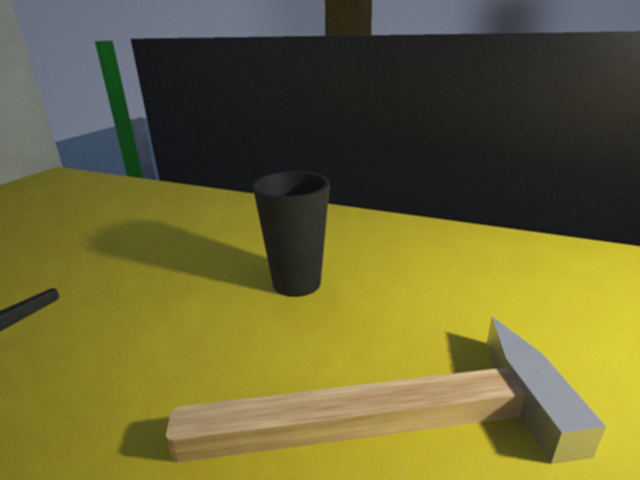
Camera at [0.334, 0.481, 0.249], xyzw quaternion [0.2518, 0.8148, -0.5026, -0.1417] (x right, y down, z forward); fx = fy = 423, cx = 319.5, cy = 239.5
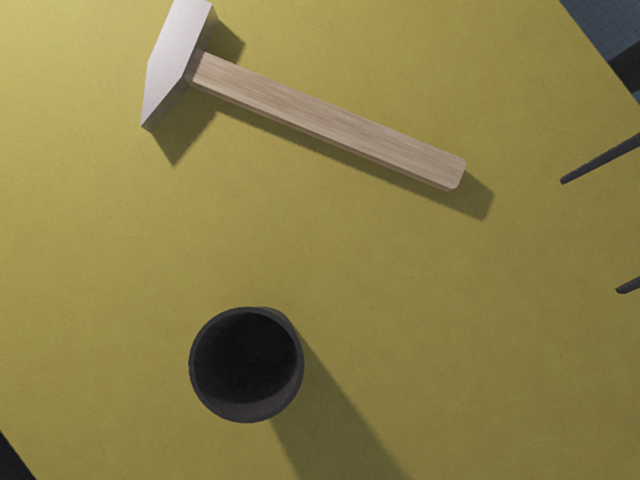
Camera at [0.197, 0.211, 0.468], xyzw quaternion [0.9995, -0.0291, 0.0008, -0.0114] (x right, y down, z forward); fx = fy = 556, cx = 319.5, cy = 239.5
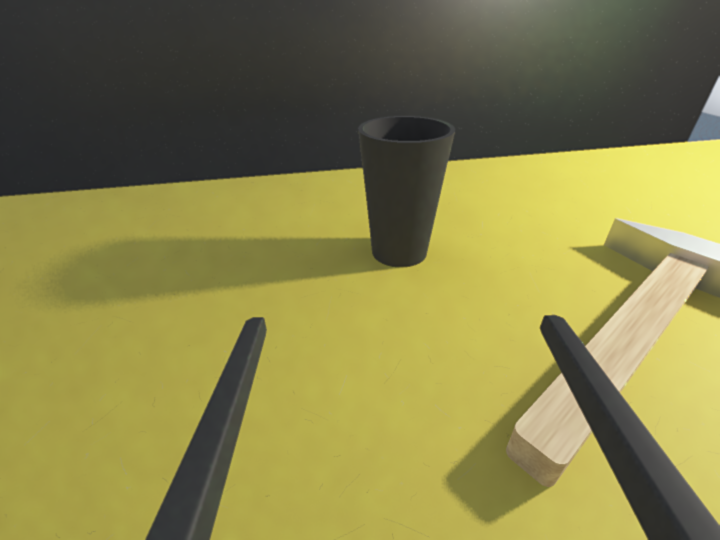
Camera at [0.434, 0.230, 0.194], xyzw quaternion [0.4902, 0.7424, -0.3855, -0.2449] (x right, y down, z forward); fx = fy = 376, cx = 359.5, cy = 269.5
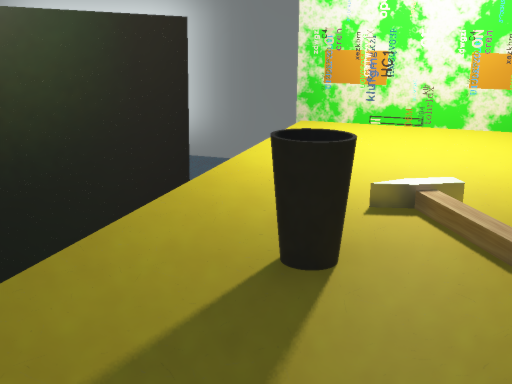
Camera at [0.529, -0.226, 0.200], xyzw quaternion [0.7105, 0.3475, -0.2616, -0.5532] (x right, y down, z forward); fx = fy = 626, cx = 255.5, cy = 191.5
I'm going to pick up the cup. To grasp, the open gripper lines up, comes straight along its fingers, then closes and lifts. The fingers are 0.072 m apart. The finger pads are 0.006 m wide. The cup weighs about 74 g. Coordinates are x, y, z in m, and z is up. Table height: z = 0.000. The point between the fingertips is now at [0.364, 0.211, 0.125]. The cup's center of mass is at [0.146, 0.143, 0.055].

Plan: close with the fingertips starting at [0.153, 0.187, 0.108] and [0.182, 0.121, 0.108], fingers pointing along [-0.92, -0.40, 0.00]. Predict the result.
It slips out as the fingers close.
